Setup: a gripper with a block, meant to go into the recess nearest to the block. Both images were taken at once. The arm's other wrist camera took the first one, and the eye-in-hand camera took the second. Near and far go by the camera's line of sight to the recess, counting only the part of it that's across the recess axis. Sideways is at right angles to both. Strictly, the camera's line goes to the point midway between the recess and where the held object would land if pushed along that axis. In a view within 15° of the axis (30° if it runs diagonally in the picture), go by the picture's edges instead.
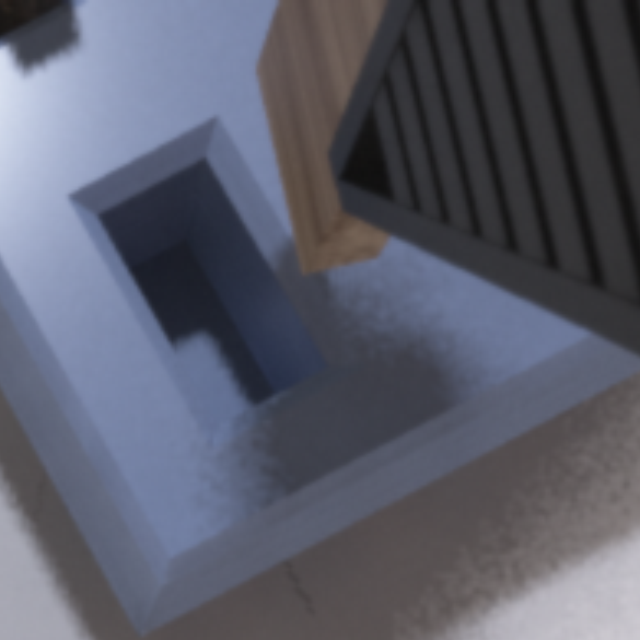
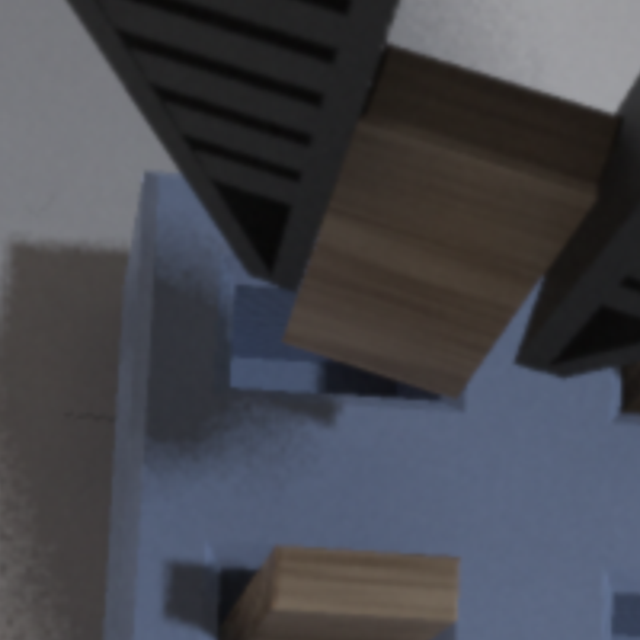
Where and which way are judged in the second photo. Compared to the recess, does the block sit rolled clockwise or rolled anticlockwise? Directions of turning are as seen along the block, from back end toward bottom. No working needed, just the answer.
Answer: clockwise

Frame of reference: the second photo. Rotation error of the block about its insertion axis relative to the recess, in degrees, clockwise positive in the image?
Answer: +16

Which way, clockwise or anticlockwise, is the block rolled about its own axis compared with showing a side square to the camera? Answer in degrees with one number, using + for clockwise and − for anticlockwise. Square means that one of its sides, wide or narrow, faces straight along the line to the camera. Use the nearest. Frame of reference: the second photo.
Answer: -7

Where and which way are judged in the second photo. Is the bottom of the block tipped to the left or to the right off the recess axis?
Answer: right

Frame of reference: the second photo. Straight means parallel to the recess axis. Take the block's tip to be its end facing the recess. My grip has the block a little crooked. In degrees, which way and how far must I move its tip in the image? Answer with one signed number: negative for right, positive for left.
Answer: 3°

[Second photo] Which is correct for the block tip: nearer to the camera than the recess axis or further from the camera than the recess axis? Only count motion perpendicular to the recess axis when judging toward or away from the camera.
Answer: nearer

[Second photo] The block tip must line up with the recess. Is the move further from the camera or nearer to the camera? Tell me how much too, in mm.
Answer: further, 5.5 mm

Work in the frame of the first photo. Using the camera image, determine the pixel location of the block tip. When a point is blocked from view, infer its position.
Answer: (314, 165)

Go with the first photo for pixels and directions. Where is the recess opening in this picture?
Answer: (214, 280)

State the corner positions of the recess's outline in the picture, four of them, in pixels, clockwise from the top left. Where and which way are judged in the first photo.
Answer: (97, 204), (208, 145), (333, 357), (220, 417)

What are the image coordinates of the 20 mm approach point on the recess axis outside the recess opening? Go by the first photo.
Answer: (259, 134)

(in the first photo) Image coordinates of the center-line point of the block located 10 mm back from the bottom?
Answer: (351, 86)

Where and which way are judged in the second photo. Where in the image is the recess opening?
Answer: (342, 333)

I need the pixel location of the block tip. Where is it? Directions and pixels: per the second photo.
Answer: (377, 343)

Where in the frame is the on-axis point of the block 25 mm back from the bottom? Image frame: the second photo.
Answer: (483, 133)

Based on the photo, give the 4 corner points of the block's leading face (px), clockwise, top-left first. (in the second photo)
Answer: (301, 286), (475, 342), (455, 401), (280, 344)

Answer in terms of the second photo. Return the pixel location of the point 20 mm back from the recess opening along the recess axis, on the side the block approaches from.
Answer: (418, 193)

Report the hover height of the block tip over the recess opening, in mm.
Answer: 10.4 mm

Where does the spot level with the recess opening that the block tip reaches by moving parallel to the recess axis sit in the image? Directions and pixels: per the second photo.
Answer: (342, 401)

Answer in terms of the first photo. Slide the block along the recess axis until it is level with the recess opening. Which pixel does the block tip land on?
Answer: (285, 238)
